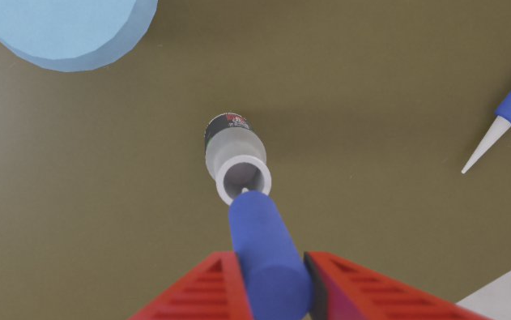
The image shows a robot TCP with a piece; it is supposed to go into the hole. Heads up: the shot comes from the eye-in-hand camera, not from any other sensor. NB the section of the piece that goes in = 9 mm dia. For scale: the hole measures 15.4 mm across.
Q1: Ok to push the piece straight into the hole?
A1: Yes. It's lined up and straight, so guide it straight in.
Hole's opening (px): (243, 182)
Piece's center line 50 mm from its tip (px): (255, 223)
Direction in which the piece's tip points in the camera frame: [0.00, -0.14, 0.99]
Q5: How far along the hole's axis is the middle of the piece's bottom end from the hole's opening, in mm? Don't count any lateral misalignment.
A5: Hard to tell when looking along the axis: about 0 to 16 mm. A side view would settle it.
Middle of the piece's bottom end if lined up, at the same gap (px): (244, 185)
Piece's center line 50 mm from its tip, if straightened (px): (255, 223)
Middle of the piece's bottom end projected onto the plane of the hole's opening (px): (243, 187)
